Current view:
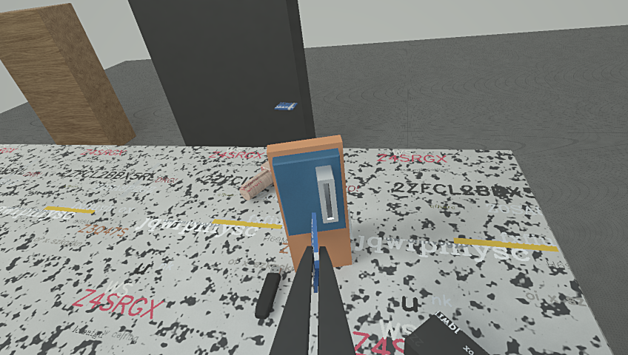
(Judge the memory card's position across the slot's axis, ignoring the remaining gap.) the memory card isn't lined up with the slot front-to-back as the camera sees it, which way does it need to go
forward, toward the camera
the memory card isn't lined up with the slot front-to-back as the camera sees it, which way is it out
back, away from the camera
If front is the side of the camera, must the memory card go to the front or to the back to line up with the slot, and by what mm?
To the front, 6 mm.
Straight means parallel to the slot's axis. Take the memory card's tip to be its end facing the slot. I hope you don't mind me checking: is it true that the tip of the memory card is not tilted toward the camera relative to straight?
No
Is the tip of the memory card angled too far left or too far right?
Too far right
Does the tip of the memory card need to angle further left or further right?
Further left
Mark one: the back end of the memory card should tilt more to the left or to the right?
right
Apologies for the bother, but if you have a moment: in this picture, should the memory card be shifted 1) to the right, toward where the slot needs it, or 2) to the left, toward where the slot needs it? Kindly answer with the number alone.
1
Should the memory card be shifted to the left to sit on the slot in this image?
No
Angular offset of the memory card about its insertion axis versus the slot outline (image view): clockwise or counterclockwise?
clockwise
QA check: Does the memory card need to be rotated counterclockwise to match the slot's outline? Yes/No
Yes
